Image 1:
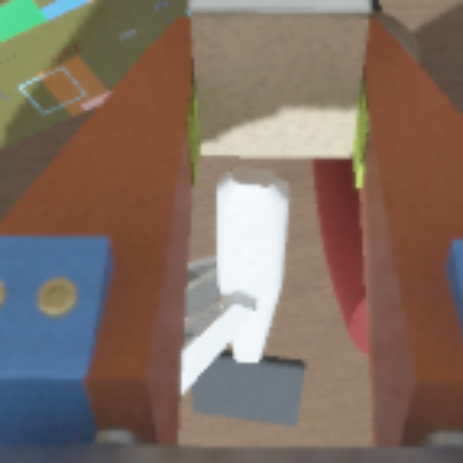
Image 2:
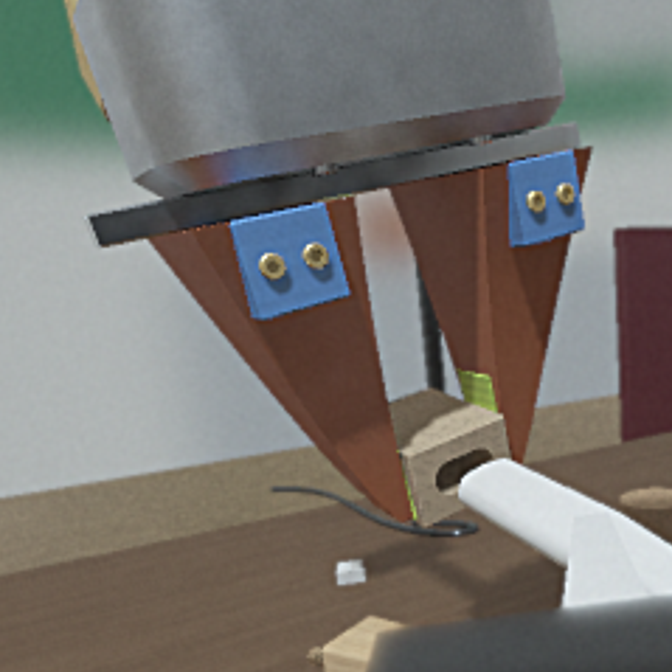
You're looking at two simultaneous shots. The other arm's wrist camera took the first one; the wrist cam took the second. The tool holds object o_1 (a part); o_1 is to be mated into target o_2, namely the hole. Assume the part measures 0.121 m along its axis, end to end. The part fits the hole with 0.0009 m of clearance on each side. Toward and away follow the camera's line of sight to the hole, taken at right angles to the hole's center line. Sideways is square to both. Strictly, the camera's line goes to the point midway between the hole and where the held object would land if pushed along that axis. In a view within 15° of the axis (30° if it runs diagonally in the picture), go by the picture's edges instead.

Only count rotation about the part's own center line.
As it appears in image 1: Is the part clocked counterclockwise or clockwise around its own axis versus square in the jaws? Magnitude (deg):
Clockwise, 7°
